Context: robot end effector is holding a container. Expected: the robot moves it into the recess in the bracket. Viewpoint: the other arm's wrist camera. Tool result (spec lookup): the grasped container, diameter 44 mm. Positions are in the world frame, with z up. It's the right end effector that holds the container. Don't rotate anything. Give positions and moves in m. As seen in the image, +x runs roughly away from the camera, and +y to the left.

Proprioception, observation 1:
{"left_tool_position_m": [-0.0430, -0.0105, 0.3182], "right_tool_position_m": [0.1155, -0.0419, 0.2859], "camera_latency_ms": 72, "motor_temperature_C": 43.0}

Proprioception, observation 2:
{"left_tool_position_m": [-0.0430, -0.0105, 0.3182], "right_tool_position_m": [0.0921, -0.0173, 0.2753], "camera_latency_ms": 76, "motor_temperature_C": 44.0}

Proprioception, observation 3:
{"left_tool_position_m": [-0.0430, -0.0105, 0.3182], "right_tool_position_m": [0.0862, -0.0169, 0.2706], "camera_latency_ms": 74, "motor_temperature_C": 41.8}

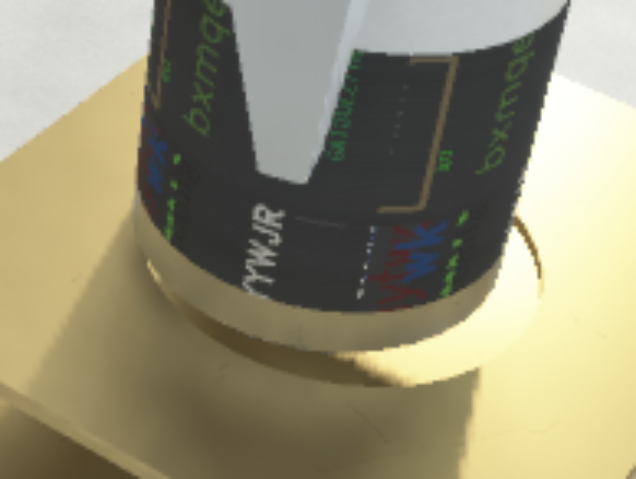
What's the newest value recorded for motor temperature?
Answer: 41.8 C
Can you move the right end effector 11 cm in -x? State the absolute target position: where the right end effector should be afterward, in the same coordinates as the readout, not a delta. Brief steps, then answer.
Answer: Now at [0.0862, -0.0169, 0.2706]
Move by [-0.1100, 0.0000, 0.0000]
x: 0.0862 - 0.1100 = -0.0238
y: -0.0169 + 0.0000 = -0.0169
z: 0.2706 + 0.0000 = 0.2706
Answer: [-0.0238, -0.0169, 0.2706]
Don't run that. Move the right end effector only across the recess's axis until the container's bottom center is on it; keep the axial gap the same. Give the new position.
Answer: [0.0857, -0.0202, 0.2706]
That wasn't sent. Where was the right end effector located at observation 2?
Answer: [0.0921, -0.0173, 0.2753]
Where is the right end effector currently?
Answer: [0.0862, -0.0169, 0.2706]
